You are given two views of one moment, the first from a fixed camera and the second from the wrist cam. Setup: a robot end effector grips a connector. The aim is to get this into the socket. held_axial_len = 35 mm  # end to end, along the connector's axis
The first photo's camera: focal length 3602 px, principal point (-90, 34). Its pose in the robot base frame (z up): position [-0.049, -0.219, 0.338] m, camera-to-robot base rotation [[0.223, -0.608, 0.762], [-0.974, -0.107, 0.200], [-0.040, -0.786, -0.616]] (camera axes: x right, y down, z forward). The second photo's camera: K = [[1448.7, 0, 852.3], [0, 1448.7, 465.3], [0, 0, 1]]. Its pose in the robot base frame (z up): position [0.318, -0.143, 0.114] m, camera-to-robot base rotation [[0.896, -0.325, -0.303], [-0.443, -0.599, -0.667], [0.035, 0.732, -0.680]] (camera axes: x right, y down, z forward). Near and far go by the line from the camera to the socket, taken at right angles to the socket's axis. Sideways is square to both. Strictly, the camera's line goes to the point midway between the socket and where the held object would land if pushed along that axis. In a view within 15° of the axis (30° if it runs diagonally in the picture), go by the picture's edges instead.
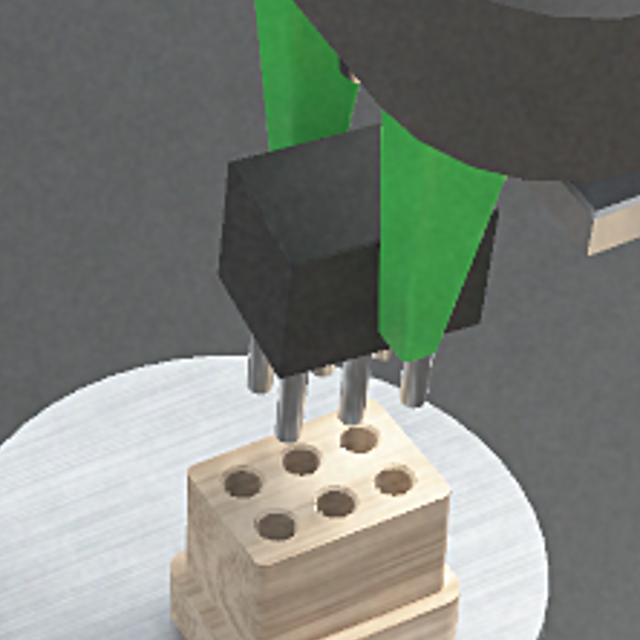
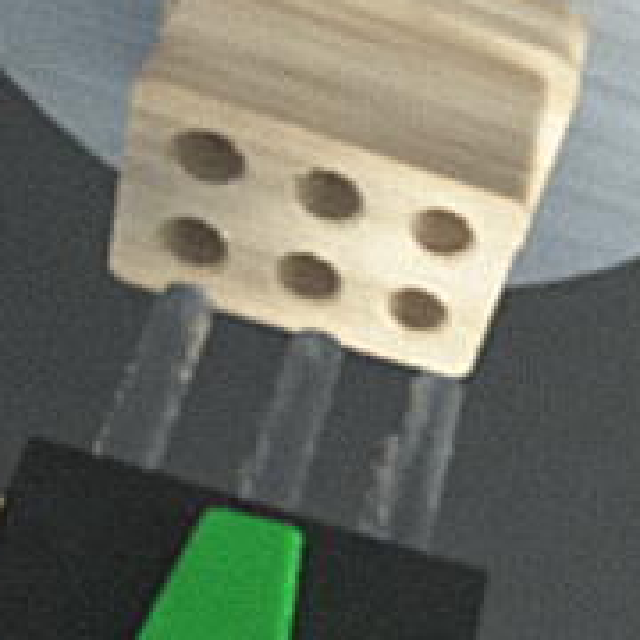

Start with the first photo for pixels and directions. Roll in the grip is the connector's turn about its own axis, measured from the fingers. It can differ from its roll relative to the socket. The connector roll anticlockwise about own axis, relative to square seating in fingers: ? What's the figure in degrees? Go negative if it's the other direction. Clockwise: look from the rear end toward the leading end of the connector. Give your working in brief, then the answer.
Across its leading end, its midline runs from (264, 411) to (406, 371)
Square in the fingers, that would run from (268, 416) to (402, 366)
So it's rolled about 6° clockwise
Answer: -6
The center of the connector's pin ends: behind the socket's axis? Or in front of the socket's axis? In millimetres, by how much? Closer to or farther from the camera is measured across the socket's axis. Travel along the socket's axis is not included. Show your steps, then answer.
The first photo: leading end at (335, 391), socket at (318, 480)
The second photo: leading end at (302, 379), socket at (316, 241)
Let g be the gap along the axis, d the offset away from the first photo's camera, and s the offset to the right in the first photo
s ≈ 1.6 mm
In the first photo it looks 10.5 mm out along the axis: 0.71 g + 0.71 d = 10.5
In the second photo it looks 8.9 mm out along the axis: 0.66 g - 0.65 d + 0.36 s = 8.9
Solving: g = 13.7 mm, d = 1.1 mm
Answer: Behind, 1.1 mm
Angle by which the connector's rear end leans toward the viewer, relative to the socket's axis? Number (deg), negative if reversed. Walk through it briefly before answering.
If it were straight, the connector would be seen about 46° from end-on
It's seen about 42° from end-on
Its rear end leans 46 - 42 = 4° toward the viewer, so its leading end points away from the viewer
Answer: +4
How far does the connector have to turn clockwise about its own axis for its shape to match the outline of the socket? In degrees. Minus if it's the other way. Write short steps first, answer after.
Across its leading end, its midline runs from (264, 411) to (406, 371)
Matched to the socket, that would run from (268, 416) to (402, 366)
So it's rolled about 6° clockwise
Answer: -6
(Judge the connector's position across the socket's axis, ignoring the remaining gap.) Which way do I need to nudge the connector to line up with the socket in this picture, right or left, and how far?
Left, 1.6 mm
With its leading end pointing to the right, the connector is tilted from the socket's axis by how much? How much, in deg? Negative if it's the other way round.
-3
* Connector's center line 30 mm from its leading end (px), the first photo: (359, 213)
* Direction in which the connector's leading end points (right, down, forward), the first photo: [-0.01, 0.73, 0.68]
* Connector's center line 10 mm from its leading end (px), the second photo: (264, 500)
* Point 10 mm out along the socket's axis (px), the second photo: (284, 334)
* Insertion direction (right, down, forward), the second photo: [-0.04, -0.73, 0.68]
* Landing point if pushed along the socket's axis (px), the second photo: (344, 249)
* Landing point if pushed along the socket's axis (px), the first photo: (332, 474)
